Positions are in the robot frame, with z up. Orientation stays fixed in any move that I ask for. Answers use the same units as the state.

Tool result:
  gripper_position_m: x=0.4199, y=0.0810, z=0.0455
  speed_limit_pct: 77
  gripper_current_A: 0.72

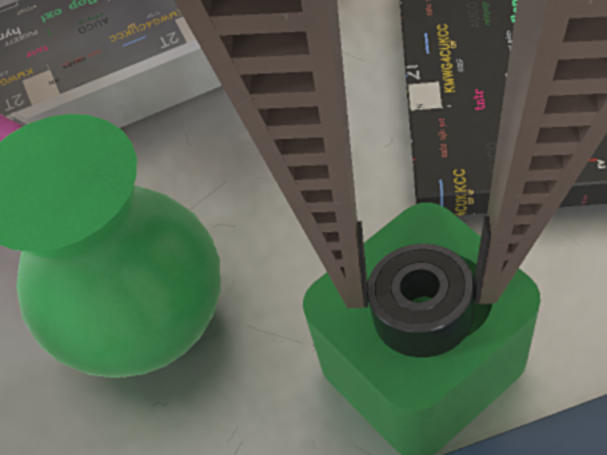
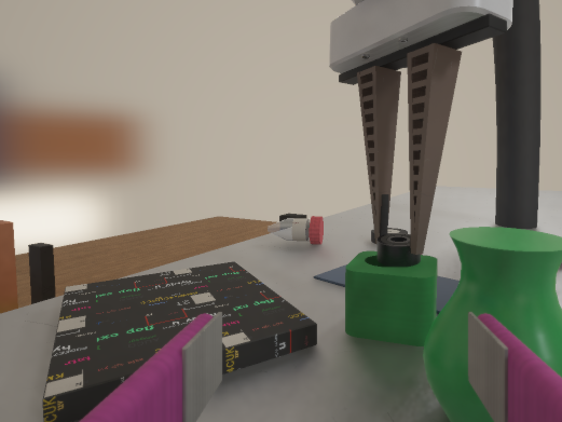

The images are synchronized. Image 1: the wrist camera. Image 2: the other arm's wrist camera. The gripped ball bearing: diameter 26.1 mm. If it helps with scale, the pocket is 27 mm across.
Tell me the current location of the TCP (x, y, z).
x=0.4199, y=0.0810, z=0.0455
